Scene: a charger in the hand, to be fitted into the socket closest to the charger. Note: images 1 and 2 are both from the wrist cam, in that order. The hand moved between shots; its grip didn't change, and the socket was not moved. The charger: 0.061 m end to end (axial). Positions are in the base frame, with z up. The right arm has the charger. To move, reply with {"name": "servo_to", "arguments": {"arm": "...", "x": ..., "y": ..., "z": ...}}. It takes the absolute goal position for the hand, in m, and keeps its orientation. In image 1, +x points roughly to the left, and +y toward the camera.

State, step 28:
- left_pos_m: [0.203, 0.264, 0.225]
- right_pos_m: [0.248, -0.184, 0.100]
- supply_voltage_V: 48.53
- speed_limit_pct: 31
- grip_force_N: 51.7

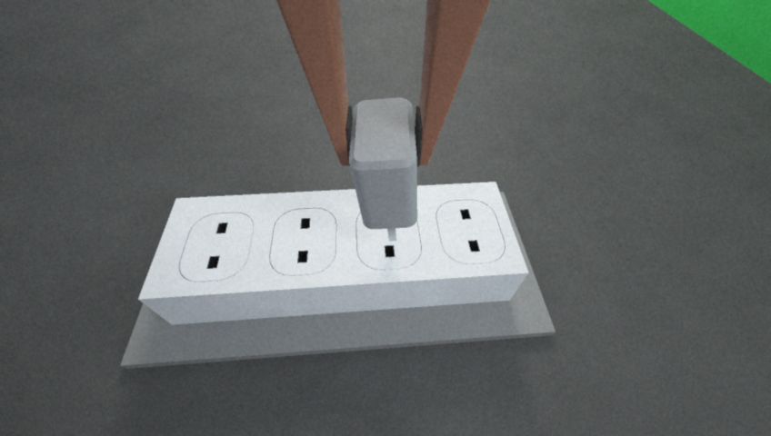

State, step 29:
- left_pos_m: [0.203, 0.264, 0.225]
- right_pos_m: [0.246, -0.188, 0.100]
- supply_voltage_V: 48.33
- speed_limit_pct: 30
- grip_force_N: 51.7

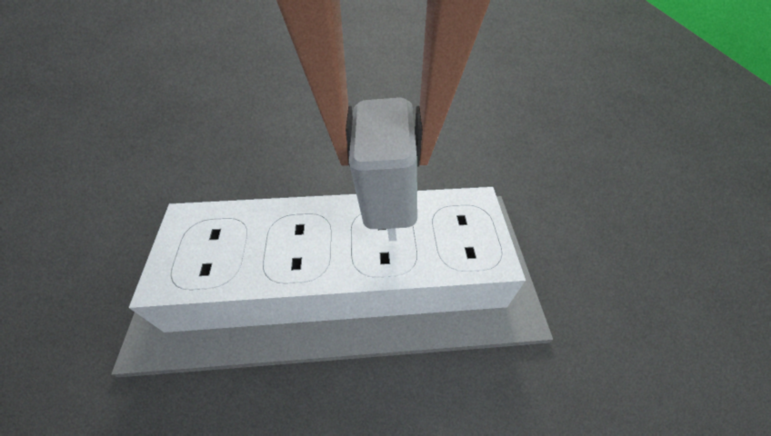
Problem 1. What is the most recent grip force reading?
51.7 N

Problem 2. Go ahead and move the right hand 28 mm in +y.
{"name": "servo_to", "arguments": {"arm": "right", "x": 0.246, "y": -0.160, "z": 0.100}}
